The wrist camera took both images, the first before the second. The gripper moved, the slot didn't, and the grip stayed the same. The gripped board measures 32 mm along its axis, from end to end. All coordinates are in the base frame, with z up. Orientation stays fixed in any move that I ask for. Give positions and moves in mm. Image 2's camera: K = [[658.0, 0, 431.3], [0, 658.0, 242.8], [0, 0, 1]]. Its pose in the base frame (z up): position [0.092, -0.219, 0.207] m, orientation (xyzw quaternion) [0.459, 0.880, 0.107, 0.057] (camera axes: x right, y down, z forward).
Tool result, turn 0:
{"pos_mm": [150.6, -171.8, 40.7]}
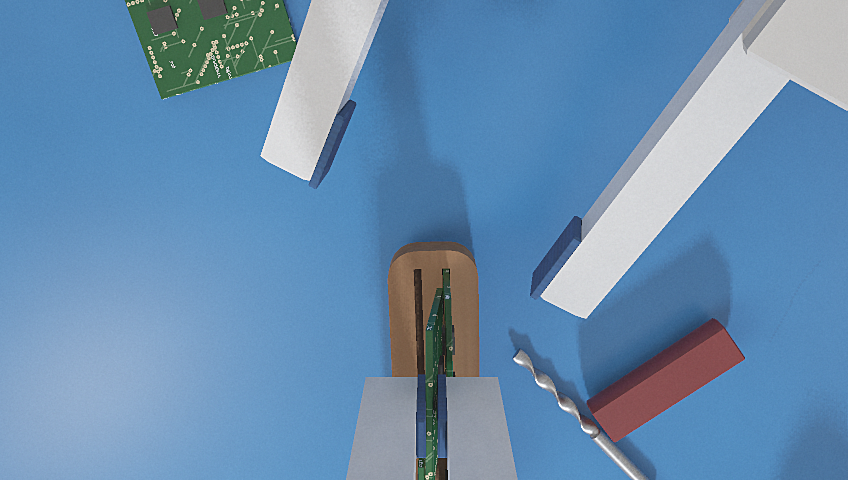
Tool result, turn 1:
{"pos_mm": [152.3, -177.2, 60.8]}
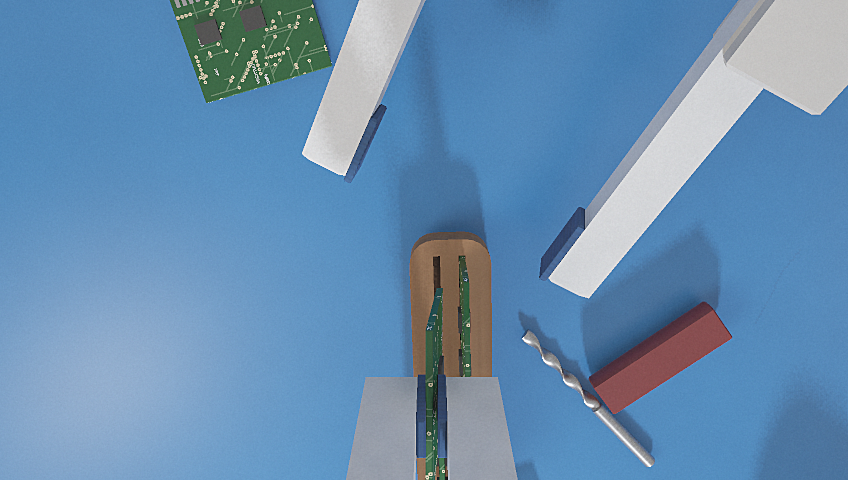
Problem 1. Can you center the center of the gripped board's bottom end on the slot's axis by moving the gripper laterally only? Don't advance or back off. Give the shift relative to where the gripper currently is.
[0.1, -0.1, 0.0]
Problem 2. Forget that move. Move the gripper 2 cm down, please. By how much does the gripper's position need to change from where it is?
[0.0, 0.0, -20.0]
